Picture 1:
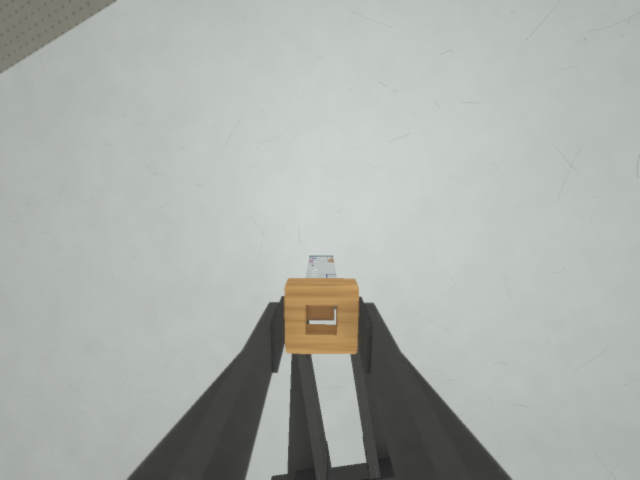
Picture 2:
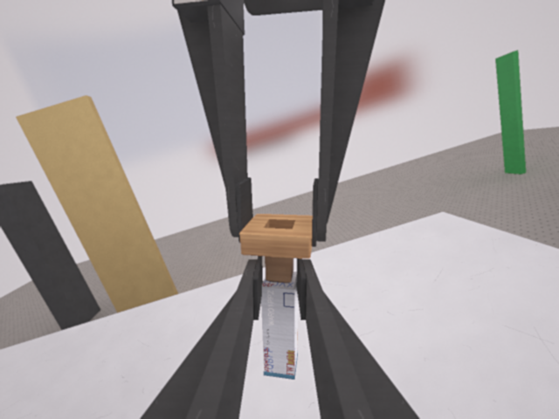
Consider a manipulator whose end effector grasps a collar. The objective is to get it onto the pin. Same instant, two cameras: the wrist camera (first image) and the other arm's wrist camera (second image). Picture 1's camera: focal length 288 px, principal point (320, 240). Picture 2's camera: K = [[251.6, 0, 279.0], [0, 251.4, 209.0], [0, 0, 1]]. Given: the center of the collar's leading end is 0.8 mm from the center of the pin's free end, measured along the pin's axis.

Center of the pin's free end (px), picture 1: (320, 309)
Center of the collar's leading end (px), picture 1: (321, 310)
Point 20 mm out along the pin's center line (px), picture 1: (320, 331)
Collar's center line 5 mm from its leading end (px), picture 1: (321, 315)
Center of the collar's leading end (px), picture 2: (280, 243)
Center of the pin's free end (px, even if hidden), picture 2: (279, 244)
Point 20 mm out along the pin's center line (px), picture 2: (279, 203)
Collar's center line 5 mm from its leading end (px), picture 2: (280, 233)
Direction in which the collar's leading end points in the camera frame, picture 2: [0.01, 0.96, 0.27]
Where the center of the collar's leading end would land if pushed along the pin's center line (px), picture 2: (280, 244)
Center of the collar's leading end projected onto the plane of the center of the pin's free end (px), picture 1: (321, 309)
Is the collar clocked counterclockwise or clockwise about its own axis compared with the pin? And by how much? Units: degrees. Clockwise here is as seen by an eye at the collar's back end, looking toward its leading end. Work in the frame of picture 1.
0°
